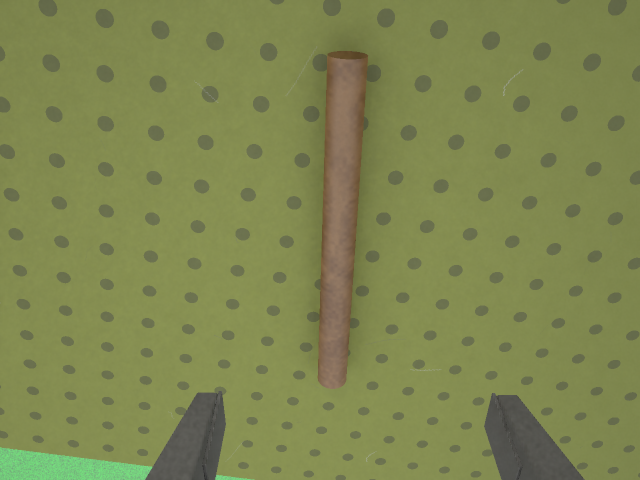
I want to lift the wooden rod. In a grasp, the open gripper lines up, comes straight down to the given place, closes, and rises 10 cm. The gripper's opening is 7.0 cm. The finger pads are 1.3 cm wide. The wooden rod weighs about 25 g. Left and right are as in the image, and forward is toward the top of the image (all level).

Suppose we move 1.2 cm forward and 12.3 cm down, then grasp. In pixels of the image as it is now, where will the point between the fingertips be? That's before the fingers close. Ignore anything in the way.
[342, 179]

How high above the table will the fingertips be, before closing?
1.5 cm

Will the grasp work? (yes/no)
no

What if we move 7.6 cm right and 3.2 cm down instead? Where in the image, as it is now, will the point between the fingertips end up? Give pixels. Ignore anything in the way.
[591, 330]

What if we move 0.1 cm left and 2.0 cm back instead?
[350, 458]

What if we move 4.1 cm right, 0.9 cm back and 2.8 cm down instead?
[479, 361]

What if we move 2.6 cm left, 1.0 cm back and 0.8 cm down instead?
[261, 411]

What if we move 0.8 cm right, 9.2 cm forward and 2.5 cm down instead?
[399, 24]

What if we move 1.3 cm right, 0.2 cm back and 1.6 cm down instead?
[397, 370]
